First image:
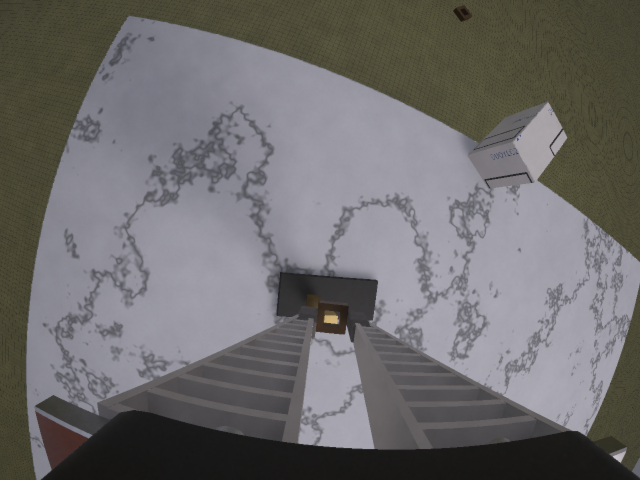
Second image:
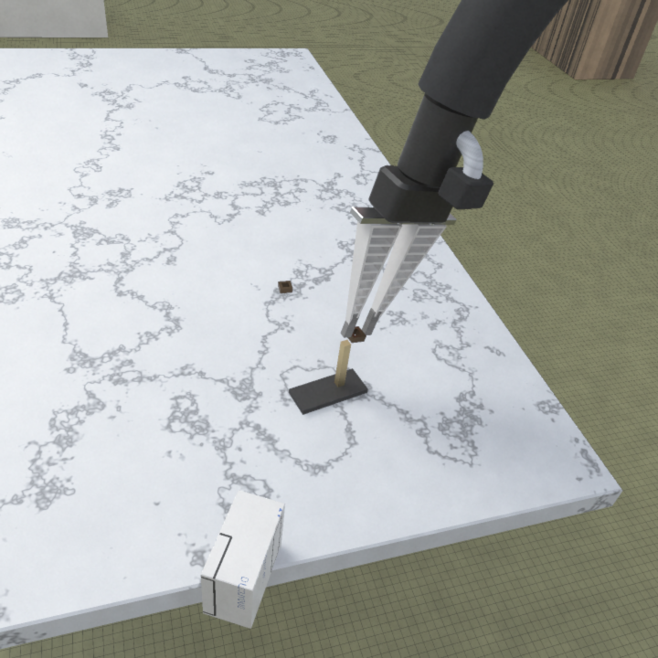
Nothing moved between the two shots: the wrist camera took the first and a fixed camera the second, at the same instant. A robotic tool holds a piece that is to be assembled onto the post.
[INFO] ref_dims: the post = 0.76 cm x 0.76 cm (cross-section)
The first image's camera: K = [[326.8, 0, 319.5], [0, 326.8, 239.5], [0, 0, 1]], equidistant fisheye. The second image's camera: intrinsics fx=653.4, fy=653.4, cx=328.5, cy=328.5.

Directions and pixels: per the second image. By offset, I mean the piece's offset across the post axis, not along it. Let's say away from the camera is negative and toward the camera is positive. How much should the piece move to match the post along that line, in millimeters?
-3.6 mm
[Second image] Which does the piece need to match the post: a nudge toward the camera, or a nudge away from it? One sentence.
It needs a nudge away from the camera.
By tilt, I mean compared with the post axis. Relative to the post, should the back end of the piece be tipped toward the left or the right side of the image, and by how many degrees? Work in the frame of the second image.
Toward the left side, 10.6 degrees
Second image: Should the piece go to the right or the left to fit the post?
It should go to the left.
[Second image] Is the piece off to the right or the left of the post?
It's off to the right.
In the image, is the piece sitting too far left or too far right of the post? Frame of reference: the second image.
Right
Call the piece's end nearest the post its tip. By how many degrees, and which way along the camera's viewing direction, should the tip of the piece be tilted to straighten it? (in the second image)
7.3° away from the camera
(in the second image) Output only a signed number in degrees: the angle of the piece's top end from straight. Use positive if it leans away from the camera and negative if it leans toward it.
7.3
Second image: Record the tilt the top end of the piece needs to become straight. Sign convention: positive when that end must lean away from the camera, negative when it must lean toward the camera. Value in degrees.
-7.3°
